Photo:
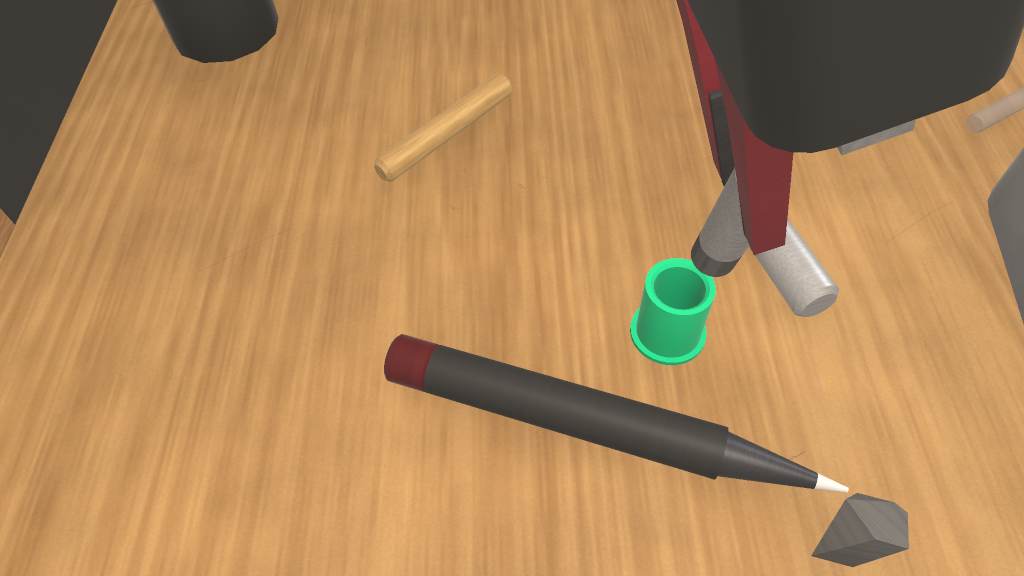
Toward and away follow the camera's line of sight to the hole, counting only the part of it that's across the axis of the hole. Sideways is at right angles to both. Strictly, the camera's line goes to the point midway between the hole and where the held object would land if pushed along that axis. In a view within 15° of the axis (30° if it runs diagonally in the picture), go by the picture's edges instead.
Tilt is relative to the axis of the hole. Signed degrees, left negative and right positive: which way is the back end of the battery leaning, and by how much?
+6°
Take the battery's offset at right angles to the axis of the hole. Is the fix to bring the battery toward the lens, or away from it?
Toward the lens, 7 mm.
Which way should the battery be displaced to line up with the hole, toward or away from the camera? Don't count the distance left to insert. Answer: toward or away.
toward
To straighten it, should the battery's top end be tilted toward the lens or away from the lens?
Away from the lens, 11 degrees.
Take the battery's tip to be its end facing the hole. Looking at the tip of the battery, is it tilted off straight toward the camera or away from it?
Away
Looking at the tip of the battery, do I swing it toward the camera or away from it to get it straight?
Toward
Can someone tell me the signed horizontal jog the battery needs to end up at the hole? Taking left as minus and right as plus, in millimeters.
-7 mm
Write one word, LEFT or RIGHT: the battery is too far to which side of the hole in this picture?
RIGHT
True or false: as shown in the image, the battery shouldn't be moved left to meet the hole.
False
